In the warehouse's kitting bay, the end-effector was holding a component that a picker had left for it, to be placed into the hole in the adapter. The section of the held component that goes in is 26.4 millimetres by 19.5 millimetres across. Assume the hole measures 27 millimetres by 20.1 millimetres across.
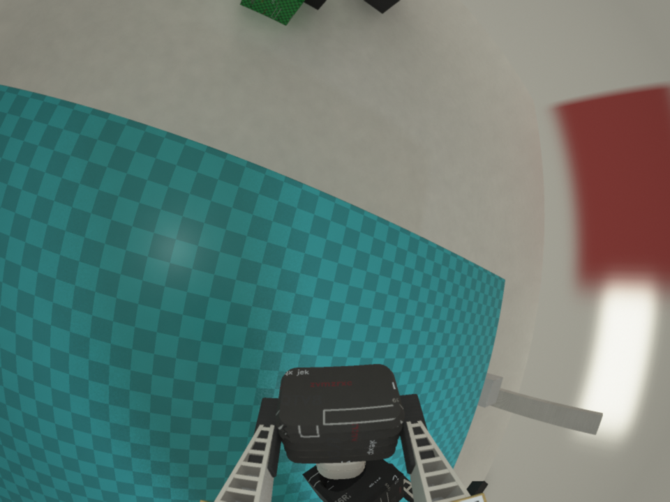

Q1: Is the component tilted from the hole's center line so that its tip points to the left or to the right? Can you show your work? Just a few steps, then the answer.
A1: Tip at [340, 464]
50 mm back along its center line: [339, 418]
If it were straight, that would be at [320, 415]
The difference has a component of 16.3 px to the right
At about 2.36 px/mm, that's 16.3 / 2.36 = 6.9 mm
Its back end leans asin(6.9 / 50) = 8° that way, so its tip points to the left
=> left
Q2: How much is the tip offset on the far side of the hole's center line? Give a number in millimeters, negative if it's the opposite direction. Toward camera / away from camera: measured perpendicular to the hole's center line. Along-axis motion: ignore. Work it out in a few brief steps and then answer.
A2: Tip at [340, 464], hole at [342, 471]
Gap along the axis ≈ 4.1 mm
Pushed straight in, it lands at [342, 467]
Its miss has a component of 3.8 px further from the camera
Scale that way ≈ 1.48 px/mm
Offset = 3.8 / 1.48 = 2.6 mm
=> +2.6
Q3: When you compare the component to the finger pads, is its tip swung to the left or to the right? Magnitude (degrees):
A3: 0°
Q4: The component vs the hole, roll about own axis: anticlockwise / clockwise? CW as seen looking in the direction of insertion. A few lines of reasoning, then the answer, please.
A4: Across its tip, its midline runs from [318, 465] to [363, 463]
Matched to the hole, that would run from [322, 476] to [357, 452]
So it's rolled about 37° clockwise
=> clockwise
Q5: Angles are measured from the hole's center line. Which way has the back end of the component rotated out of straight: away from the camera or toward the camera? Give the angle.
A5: Toward the camera, 5°
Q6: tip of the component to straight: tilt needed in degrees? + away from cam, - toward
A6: -5°
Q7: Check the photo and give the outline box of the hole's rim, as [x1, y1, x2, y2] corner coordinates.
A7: [319, 453, 364, 490]
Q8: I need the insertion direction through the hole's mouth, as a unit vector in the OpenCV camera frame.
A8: [0.18, 0.93, 0.33]
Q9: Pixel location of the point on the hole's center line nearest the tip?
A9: [340, 468]
